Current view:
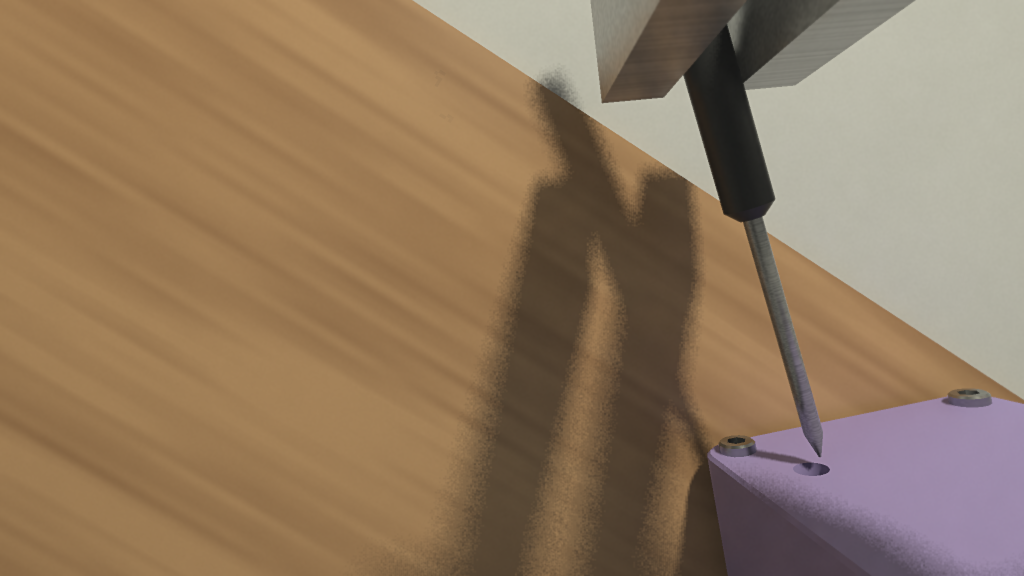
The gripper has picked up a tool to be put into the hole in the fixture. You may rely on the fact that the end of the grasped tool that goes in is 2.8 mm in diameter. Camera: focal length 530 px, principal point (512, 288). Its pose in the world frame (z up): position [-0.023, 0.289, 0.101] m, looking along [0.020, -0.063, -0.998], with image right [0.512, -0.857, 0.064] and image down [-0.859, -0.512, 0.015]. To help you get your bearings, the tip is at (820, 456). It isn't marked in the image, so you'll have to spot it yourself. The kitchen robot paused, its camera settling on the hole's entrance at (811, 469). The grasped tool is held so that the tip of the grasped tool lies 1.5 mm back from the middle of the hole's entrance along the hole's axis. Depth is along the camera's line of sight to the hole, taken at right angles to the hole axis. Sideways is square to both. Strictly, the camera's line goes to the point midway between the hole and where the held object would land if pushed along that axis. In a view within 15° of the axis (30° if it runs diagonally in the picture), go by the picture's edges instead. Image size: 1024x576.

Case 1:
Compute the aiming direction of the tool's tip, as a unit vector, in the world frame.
[-0.64, -0.77, -0.09]

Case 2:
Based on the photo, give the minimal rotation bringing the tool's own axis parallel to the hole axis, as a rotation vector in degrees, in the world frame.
[-3, 4, -9]

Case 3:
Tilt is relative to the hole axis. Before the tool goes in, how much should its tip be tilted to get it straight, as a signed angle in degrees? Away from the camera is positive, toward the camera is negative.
-9°

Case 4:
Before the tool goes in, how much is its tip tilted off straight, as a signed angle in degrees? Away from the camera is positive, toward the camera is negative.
+9°

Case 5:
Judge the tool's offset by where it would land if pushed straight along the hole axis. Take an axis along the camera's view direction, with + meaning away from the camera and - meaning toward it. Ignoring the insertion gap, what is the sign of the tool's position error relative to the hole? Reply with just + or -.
+

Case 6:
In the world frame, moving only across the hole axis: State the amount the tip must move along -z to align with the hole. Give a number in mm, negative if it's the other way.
0
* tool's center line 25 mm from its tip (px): (778, 310)
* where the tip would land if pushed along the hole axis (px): (821, 465)
